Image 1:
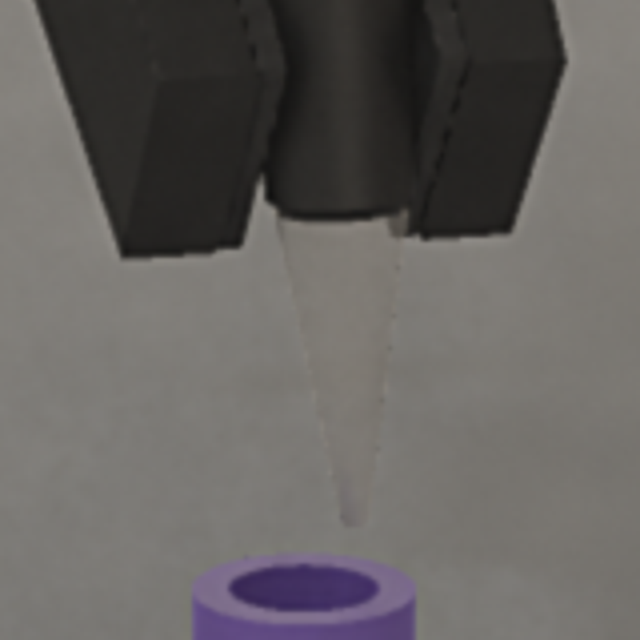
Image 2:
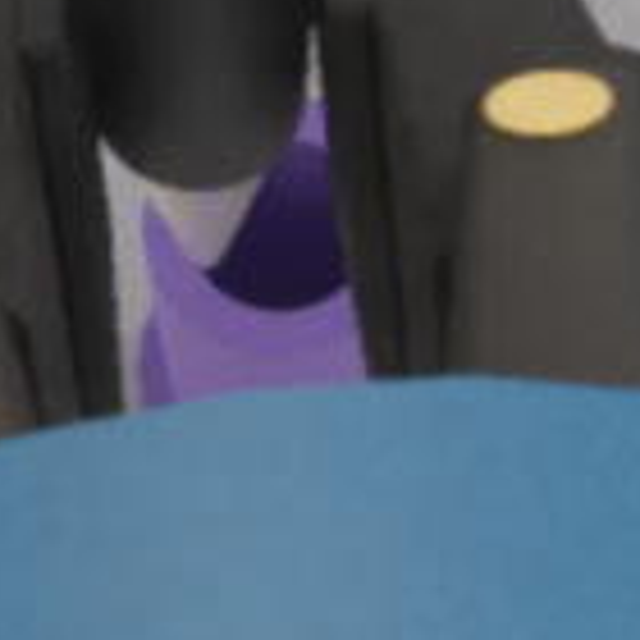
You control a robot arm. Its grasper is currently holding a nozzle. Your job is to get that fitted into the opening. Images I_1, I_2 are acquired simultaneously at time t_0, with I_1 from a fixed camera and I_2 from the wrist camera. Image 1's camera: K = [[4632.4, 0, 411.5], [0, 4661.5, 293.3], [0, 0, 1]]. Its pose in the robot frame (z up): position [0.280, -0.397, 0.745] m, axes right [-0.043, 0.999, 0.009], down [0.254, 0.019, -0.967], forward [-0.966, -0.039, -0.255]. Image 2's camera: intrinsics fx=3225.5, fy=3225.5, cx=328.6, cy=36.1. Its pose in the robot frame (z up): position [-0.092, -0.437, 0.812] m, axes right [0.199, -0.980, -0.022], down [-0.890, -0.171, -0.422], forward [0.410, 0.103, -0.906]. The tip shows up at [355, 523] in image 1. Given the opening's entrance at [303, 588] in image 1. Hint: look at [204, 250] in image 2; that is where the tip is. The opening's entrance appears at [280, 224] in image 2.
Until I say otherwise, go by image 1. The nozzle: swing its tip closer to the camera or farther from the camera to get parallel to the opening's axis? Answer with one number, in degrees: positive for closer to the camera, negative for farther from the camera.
-2
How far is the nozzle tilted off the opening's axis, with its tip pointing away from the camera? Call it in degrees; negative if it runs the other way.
-2
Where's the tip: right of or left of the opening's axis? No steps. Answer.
right
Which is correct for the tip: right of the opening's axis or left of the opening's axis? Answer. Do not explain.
right
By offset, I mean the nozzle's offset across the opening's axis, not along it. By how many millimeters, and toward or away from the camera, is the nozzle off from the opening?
3.5 mm away from the camera.
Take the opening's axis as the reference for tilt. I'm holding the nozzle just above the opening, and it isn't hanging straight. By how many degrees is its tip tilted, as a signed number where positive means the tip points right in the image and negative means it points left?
3°
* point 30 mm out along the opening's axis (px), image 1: [305, 167]
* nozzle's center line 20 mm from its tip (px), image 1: [342, 245]
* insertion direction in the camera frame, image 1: [-0.01, 0.97, 0.25]
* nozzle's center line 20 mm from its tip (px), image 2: [199, 116]
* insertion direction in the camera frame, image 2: [0.02, 0.42, 0.91]
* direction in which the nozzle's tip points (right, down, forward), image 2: [-0.02, 0.39, 0.92]
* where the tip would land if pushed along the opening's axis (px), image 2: [208, 273]
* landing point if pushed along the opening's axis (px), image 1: [355, 572]
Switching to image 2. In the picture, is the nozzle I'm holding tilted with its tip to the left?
Yes
